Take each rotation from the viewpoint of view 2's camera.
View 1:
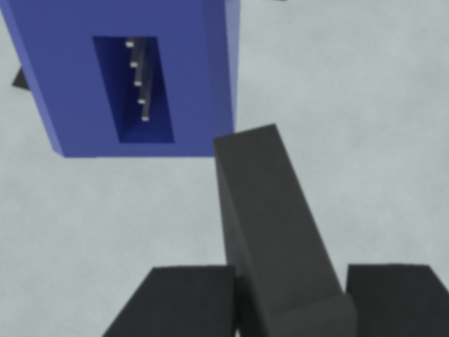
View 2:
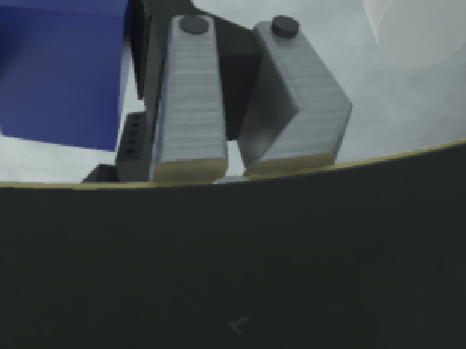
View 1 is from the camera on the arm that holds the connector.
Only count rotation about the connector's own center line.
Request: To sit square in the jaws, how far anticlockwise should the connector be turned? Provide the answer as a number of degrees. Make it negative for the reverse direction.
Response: 2

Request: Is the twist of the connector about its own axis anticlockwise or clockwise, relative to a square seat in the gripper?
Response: Clockwise
